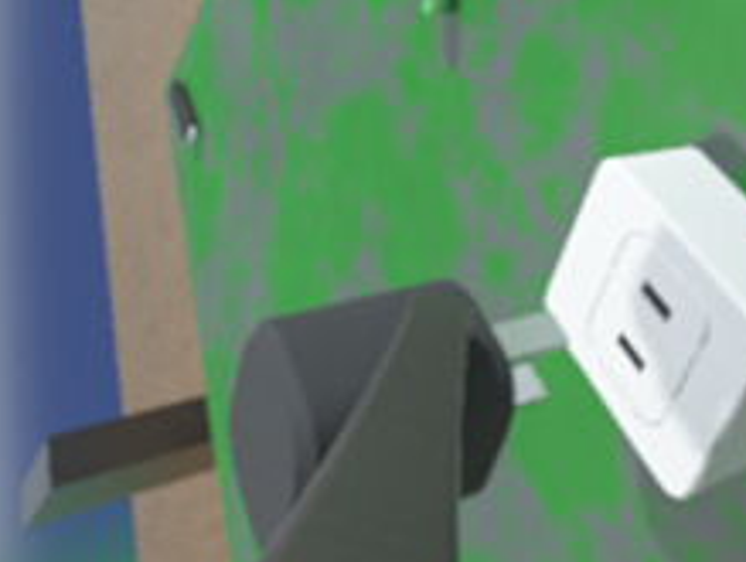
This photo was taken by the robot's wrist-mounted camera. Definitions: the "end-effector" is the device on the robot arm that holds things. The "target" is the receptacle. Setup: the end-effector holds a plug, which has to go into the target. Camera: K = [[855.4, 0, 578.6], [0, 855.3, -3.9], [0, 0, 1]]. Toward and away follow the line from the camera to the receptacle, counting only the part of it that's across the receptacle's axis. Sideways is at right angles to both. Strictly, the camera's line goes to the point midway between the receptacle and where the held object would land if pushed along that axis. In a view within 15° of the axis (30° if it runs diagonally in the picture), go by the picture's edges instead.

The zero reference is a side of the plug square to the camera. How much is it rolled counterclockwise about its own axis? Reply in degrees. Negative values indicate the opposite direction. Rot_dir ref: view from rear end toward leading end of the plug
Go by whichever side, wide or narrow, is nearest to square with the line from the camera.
32.4
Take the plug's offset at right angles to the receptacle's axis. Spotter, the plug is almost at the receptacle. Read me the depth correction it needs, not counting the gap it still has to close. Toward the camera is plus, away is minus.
+2.4 mm
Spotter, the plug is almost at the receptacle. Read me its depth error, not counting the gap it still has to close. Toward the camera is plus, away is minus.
-2.4 mm
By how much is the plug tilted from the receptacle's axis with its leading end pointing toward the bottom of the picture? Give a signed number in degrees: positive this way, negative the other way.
-0.1
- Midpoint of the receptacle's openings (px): (643, 327)
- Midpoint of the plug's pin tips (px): (549, 354)
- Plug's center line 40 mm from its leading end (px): (311, 430)
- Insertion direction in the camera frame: [0.78, 0.01, 0.62]
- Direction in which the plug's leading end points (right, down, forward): [0.78, 0.00, 0.62]
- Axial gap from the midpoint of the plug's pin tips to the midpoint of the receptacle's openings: 18.8 mm
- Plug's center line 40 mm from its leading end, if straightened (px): (311, 429)
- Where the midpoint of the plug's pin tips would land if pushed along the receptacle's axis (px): (634, 327)
